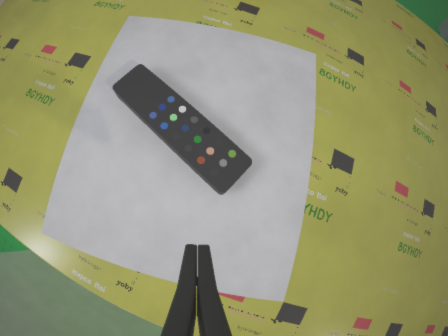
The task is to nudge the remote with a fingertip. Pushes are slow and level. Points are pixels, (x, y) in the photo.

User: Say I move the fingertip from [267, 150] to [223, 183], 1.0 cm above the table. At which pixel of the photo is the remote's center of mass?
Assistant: [177, 123]

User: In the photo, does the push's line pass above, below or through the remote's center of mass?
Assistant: Below it

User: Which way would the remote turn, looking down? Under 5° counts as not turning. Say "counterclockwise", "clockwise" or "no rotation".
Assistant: clockwise
